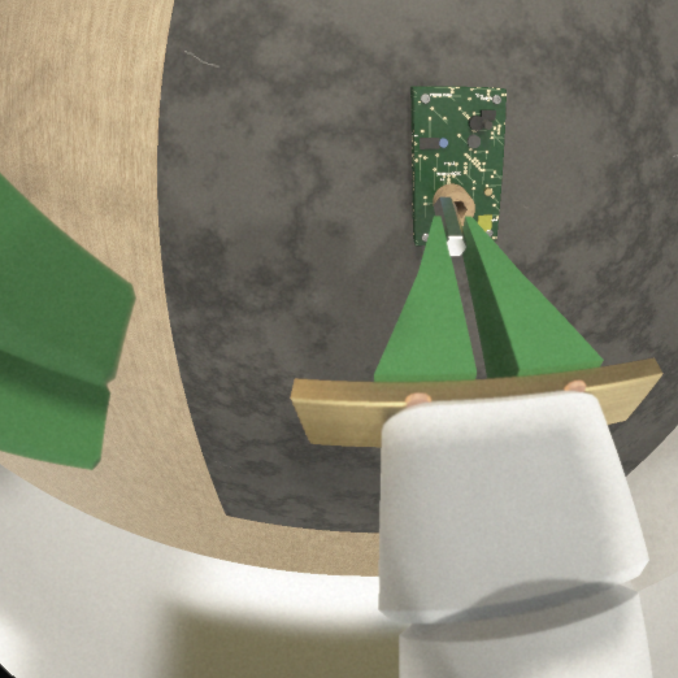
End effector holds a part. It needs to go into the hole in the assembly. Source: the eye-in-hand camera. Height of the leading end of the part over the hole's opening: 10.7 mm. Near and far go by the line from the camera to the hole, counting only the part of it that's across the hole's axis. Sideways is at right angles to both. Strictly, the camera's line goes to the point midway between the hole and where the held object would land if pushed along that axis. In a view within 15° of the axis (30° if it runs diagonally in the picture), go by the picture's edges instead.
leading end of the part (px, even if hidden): [444, 204]

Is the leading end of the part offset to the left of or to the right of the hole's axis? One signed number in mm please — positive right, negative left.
-3.4
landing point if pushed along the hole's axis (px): [439, 196]
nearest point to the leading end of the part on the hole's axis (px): [462, 218]
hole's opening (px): [456, 210]
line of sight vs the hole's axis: 26°

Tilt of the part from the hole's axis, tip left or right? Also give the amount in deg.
right, 8°

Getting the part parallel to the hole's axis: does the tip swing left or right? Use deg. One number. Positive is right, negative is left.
-8
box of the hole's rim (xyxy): [446, 200, 466, 219]
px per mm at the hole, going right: 2.1

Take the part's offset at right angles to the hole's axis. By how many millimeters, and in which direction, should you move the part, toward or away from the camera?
10.6 mm away from the camera

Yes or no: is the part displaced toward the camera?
Yes

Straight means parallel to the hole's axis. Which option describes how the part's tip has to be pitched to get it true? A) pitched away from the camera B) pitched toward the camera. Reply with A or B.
A
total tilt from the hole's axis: 8°
